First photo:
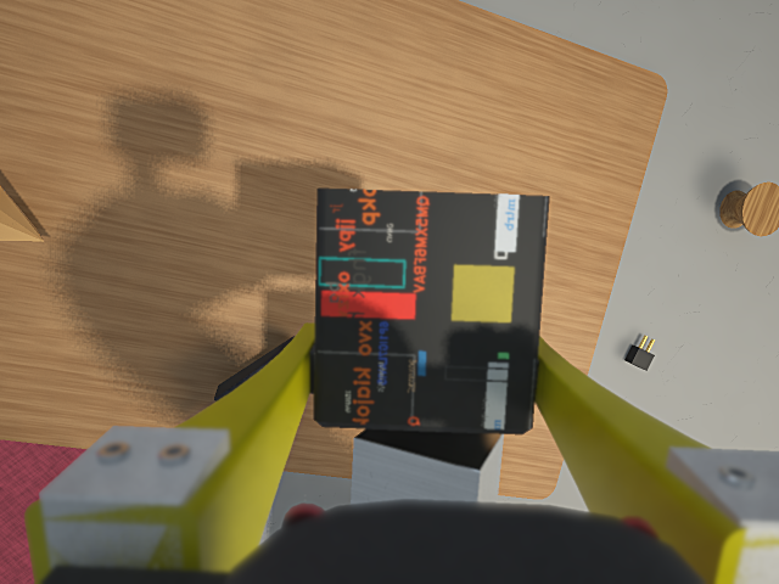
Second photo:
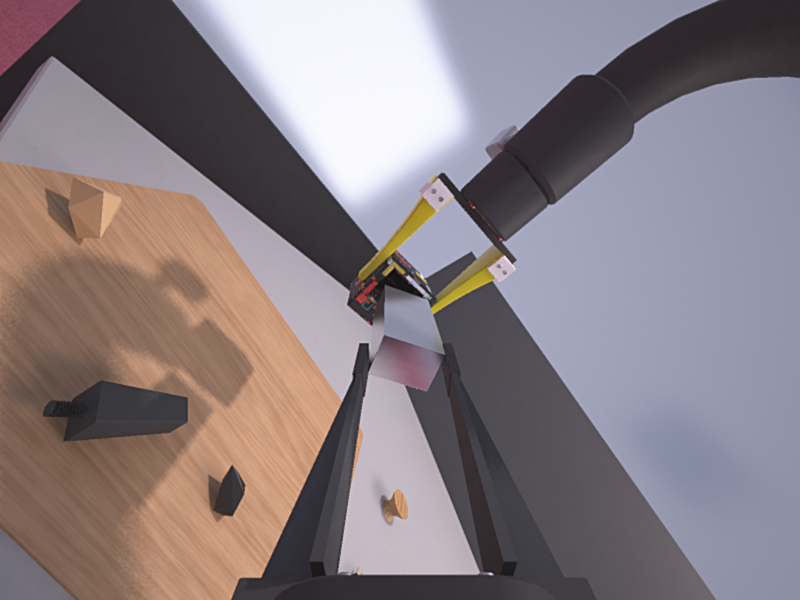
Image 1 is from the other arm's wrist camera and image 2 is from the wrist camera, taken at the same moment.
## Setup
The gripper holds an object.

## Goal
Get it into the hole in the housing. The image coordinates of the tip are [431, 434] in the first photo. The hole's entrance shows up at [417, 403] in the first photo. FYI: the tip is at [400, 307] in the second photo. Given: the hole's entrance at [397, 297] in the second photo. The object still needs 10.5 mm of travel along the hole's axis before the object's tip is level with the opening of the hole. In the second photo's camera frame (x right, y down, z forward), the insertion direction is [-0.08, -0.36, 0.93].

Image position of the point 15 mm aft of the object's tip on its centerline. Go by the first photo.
[428, 479]

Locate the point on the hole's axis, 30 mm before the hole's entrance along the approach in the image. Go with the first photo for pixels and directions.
[413, 496]

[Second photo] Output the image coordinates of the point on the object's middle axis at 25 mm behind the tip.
[402, 320]

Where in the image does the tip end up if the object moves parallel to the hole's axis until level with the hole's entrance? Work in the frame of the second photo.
[399, 302]

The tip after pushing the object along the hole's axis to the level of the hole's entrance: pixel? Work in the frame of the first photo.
[432, 401]

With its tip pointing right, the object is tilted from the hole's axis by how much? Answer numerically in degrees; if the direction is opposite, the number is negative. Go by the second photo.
3

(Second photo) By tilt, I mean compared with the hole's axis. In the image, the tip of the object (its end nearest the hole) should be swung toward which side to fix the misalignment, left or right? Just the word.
left

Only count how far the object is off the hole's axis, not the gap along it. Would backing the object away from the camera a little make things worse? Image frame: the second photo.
Yes

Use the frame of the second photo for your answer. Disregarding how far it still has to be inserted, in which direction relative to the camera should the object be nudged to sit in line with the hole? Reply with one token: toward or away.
toward

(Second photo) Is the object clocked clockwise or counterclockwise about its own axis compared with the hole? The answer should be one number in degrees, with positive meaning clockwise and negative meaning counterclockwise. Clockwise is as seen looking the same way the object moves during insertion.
-24

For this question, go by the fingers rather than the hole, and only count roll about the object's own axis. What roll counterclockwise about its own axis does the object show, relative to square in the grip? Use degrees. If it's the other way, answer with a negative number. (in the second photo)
-21
